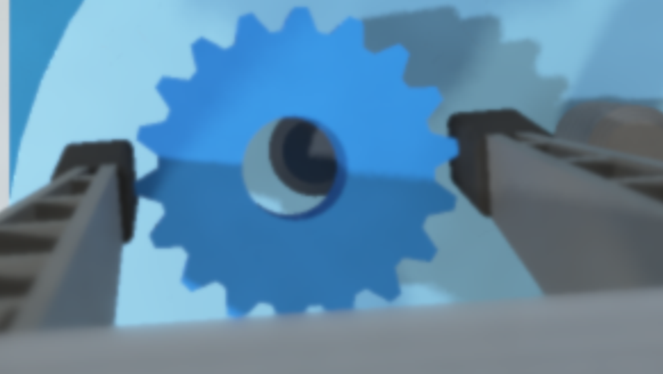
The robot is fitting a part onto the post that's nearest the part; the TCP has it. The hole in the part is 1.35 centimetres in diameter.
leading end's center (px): [288, 165]
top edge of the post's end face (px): [314, 119]
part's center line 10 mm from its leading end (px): [293, 167]
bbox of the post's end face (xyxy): [282, 119, 346, 183]
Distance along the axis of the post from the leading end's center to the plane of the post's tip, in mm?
Unclear when looking along the axis: about 0 to 20 mm. A look from the side would help.
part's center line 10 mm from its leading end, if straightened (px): [285, 170]
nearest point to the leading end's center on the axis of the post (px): [314, 153]
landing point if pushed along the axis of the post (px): [289, 163]
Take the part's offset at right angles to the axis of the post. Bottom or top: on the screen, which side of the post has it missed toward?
bottom
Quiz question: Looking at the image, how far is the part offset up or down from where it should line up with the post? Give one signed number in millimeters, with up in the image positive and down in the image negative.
-1.7 mm
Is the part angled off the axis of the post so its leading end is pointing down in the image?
yes
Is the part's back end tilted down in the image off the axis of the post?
no
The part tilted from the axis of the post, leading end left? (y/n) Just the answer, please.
yes
